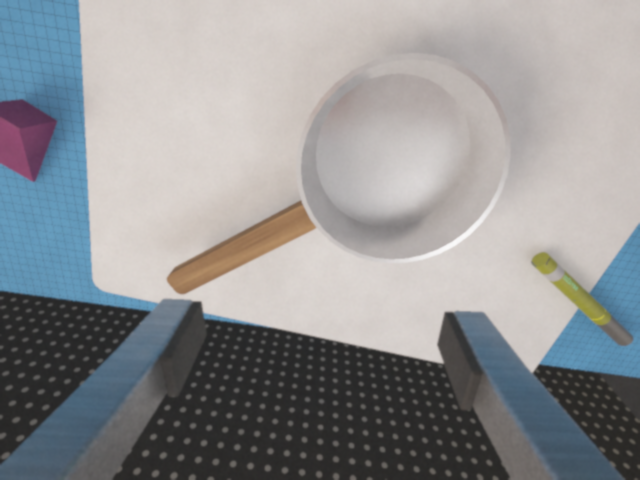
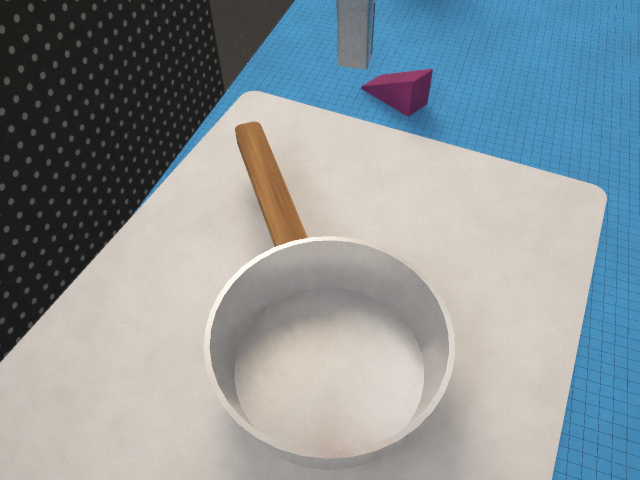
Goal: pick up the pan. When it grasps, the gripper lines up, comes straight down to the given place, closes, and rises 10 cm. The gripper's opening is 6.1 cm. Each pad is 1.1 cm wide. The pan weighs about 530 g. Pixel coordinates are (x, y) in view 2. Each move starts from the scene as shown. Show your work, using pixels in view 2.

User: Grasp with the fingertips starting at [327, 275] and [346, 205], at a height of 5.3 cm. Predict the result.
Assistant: Way in: clear.
Between the pads: nothing. They close 0.6 cm short of it.
Answer: The fingers miss it, and close on air.

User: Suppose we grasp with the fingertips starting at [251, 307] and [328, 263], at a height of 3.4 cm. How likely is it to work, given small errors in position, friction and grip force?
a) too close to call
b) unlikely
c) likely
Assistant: Way in: a finger hits the pan at [334, 240].
Answer: b
